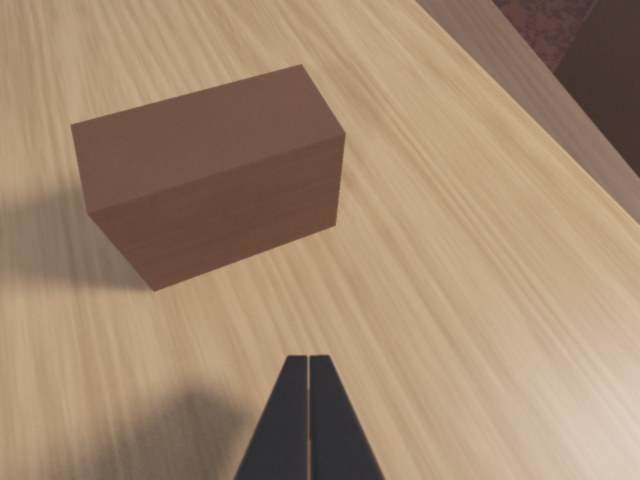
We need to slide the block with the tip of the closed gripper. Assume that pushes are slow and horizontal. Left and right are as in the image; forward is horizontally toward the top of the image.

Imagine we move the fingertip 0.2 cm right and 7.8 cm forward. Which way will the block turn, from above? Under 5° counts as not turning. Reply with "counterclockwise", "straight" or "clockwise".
counterclockwise

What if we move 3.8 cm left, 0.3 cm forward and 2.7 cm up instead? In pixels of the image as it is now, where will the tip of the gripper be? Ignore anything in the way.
[128, 338]

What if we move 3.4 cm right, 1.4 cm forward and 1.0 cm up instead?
[435, 316]

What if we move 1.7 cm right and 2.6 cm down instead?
[362, 394]

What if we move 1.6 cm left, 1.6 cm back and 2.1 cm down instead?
[252, 448]

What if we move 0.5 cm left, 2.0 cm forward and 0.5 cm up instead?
[290, 300]

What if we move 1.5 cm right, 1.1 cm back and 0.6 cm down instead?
[363, 425]

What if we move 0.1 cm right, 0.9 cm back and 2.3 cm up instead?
[313, 402]
